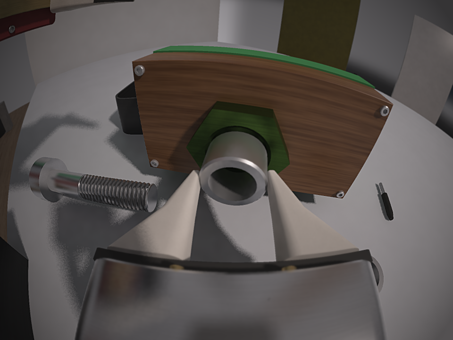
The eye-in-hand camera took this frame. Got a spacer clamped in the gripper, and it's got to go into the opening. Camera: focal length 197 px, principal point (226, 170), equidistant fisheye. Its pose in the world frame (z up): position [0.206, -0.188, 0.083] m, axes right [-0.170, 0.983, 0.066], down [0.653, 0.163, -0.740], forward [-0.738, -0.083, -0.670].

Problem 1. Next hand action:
It's lined up and straight, so push it straight in.
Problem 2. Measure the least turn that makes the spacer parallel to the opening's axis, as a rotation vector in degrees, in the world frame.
[0, -1, -2]
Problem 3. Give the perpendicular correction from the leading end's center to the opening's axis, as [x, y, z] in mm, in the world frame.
[0.0, 0.0, 0.0]
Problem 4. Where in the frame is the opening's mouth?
(237, 155)
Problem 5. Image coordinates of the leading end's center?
(237, 157)
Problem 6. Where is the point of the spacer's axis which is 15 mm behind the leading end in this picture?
(233, 176)
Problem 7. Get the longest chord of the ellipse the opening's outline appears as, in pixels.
60
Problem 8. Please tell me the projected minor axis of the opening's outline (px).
47
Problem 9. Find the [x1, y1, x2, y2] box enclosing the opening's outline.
[208, 129, 267, 177]
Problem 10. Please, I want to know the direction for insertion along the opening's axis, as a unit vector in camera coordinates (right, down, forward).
[0.17, -0.65, 0.74]
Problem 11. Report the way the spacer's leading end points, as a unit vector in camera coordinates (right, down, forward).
[0.14, -0.67, 0.73]
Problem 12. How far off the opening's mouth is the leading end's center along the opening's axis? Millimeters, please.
2 mm
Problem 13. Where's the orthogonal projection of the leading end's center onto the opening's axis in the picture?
(237, 157)
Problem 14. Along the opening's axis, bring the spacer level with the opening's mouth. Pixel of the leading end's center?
(237, 155)
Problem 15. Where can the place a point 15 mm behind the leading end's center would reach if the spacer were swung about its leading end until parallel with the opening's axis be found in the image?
(233, 175)
